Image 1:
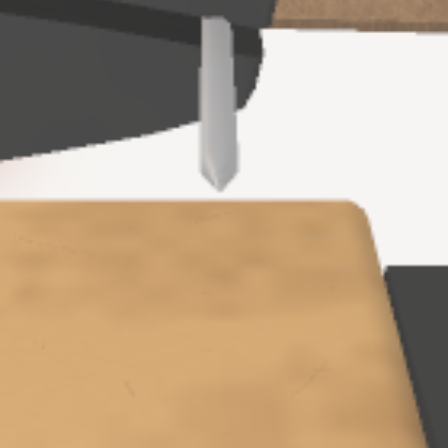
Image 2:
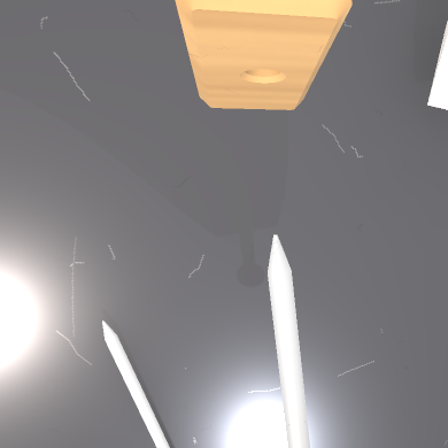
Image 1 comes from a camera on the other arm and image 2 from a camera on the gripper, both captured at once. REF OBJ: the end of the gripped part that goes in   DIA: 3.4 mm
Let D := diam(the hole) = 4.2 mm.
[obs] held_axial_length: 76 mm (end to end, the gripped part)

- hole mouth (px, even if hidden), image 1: [116, 297]
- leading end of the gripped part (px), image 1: [219, 189]
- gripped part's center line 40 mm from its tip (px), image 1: [216, 41]
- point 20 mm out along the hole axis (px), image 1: [128, 166]
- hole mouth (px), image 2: [263, 76]
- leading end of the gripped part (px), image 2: [275, 234]
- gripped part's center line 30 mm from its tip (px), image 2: [297, 434]
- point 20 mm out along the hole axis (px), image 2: [272, 252]
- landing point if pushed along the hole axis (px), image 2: [267, 94]
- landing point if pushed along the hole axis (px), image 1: [224, 310]
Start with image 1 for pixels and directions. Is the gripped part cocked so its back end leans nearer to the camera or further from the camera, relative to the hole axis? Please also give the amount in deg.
further, 4 deg
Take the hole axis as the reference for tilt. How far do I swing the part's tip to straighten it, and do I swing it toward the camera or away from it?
4°, away from the camera
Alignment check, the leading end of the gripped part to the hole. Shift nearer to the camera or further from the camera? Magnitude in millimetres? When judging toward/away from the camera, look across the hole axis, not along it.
nearer, 1 mm
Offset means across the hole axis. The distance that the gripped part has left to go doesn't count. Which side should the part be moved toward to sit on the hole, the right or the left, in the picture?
left
